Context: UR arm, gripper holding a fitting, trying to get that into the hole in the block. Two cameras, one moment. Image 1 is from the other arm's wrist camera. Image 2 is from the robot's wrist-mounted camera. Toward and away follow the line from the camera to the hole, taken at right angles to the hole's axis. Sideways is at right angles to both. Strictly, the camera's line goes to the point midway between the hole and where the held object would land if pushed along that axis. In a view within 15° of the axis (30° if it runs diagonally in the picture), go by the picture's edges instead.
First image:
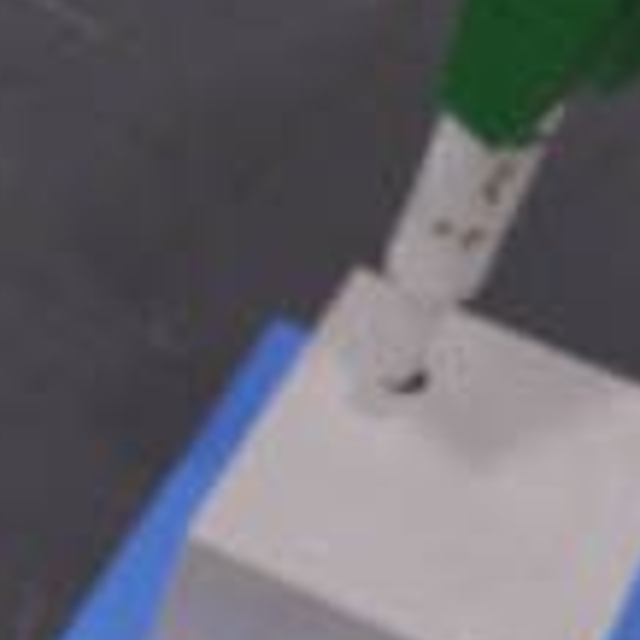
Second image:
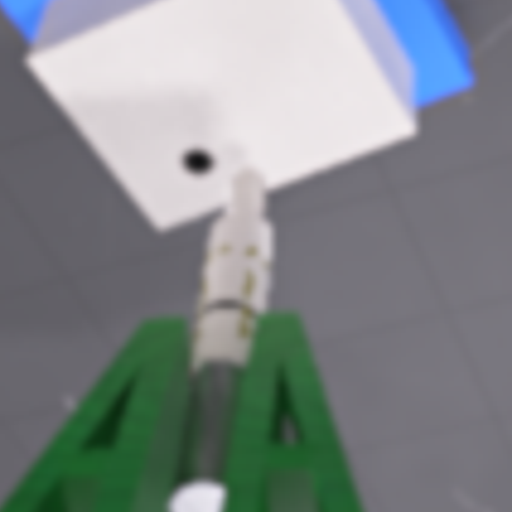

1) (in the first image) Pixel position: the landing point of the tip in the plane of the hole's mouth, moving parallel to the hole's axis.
x=364, y=428
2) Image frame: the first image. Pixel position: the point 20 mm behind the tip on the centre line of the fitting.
x=472, y=180
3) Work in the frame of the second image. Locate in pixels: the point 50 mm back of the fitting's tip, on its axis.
x=206, y=507
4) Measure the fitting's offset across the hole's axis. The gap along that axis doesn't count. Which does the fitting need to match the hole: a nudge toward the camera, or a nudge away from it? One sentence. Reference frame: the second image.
It needs a nudge away from the camera.
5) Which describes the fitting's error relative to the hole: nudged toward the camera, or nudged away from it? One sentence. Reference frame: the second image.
It's nudged toward the camera.
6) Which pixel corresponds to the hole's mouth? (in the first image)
x=400, y=374
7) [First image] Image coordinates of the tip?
x=387, y=373
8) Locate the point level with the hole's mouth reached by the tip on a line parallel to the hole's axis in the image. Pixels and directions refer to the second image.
x=253, y=142
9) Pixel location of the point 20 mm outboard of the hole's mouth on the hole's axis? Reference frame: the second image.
x=181, y=269
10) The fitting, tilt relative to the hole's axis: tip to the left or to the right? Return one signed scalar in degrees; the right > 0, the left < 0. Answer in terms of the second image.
0.9
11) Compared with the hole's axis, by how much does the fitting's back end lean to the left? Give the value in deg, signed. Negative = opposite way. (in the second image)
0.9
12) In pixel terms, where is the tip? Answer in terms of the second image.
x=249, y=174
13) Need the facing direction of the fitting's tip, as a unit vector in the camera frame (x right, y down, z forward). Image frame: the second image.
[0.05, -0.61, 0.79]
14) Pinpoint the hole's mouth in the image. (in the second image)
x=198, y=162
